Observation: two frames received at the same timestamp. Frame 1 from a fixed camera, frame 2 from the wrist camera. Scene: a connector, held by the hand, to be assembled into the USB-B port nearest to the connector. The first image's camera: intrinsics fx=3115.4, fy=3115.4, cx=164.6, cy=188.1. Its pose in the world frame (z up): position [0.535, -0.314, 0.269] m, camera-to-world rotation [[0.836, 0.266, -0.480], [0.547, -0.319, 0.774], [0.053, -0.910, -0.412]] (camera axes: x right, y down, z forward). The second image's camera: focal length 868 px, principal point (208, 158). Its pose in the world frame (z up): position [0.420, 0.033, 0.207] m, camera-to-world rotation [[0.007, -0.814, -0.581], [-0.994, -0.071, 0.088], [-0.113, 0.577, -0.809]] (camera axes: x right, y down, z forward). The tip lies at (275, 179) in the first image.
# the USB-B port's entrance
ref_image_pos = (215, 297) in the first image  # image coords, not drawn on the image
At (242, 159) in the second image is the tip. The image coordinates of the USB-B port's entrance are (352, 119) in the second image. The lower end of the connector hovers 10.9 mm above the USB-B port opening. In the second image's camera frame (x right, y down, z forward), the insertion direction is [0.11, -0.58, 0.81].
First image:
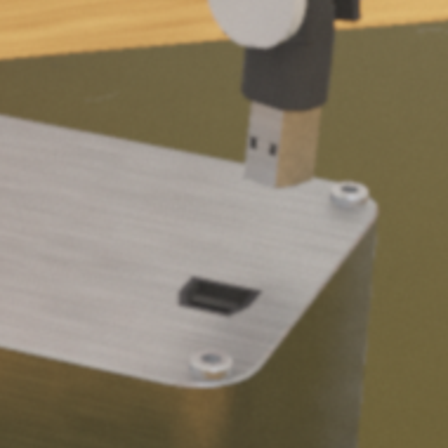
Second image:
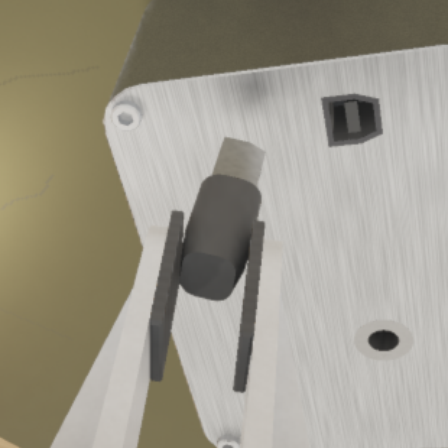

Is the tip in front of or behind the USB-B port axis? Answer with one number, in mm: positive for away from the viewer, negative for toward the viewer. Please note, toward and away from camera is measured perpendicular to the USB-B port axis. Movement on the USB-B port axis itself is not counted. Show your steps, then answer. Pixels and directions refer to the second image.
The second image: tip at (242, 159), USB-B port at (352, 119)
The first image: tip at (275, 179), USB-B port at (215, 297)
Let g be the gap along the axis, d the offset away from the second image's camera, and s the offset to the right in the second image
s ≈ -18.7 mm
In the second image it looks 5.8 mm out along the axis: 0.54 g + 0.84 d + 0.09 s = 5.8
In the first image it looks 17.4 mm out along the axis: 0.9 g + 0.22 d - 0.39 s = 17.4
Solving: g = 10.7 mm, d = 2.0 mm
Answer: 2.0
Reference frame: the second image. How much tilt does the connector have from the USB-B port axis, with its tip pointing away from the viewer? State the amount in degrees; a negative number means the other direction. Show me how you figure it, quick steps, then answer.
Tip at (242, 159)
20 mm back along its center line: (219, 235)
If it were straight, that would be at (231, 235)
The difference has a component of 1.3 px away from the viewer
At about 5.04 px/mm, that's 1.3 / 5.04 = 0.3 mm
Its back end leans asin(0.3 / 20) = 1° that way, so its tip points toward the viewer
Answer: -1
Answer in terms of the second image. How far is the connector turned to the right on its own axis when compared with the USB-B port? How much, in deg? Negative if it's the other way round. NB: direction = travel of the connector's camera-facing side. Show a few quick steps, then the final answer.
Across its tip, its midline runs from (221, 154) to (263, 163)
Matched to the USB-B port, that would run from (221, 160) to (263, 157)
So it's rolled about 20° to the right
Answer: 20
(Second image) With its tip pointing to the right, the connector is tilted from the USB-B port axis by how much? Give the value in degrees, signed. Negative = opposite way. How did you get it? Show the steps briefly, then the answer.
Tip at (242, 159)
20 mm back along its center line: (219, 235)
If it were straight, that would be at (231, 235)
The difference has a component of 12.2 px to the left
At about 6.58 px/mm, that's 12.2 / 6.58 = 1.9 mm
Its back end leans asin(1.9 / 20) = 5° that way, so its tip points to the right
Answer: 5
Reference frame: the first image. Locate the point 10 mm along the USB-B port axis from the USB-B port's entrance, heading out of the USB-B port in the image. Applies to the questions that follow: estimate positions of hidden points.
(219, 232)
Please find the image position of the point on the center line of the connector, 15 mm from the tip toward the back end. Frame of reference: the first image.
(285, 79)
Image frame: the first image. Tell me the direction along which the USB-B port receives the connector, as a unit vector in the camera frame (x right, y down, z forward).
[-0.05, 0.91, 0.41]
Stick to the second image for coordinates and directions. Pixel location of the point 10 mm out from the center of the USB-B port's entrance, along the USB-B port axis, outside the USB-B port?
(354, 151)
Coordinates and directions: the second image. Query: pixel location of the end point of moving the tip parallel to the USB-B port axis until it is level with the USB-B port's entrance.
(247, 124)
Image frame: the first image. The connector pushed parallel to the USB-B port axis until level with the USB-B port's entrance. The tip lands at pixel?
(269, 247)
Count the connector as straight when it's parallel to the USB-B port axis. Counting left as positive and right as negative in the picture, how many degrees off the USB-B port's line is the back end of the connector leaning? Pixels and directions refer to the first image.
-2°
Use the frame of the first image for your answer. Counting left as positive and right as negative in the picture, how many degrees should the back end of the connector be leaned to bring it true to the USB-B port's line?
2°
